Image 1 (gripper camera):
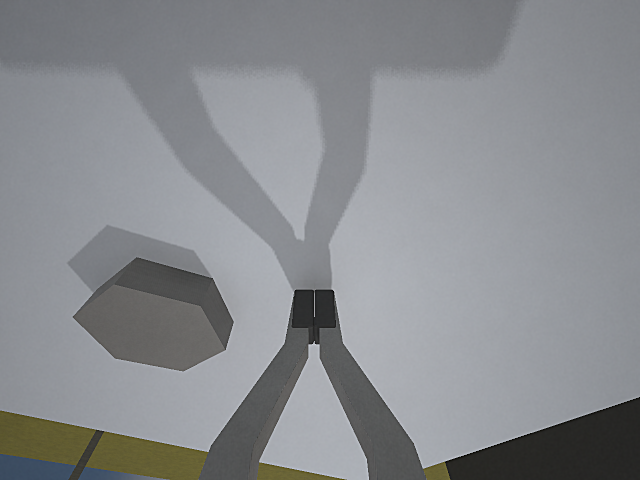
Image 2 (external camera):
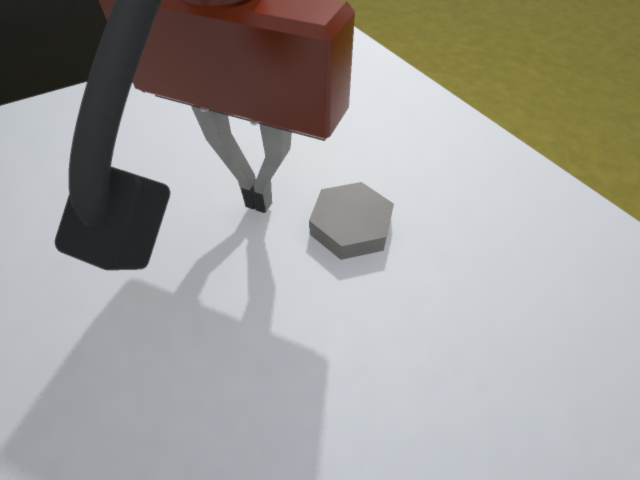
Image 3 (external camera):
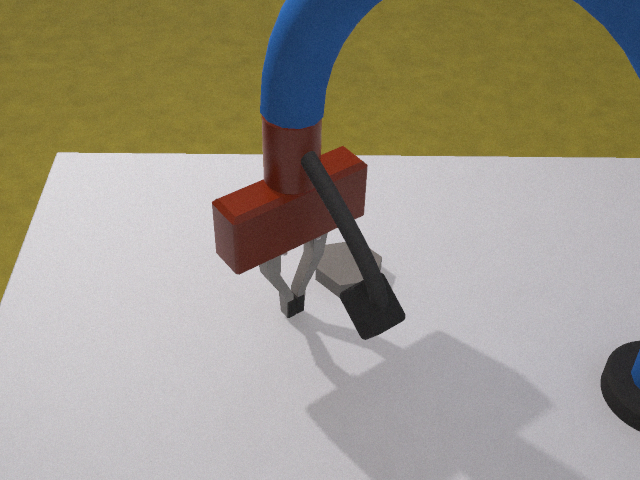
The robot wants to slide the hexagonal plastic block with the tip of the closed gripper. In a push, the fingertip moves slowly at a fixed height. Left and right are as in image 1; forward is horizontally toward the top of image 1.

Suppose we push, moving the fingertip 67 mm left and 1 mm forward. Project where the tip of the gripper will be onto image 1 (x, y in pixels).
(172, 298)

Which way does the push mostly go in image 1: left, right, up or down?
left

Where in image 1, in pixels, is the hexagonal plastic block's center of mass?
(162, 319)

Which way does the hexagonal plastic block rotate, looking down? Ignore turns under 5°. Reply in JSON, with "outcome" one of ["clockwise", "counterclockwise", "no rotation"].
{"outcome": "counterclockwise"}

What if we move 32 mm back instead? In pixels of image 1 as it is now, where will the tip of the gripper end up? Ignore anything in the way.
(314, 338)
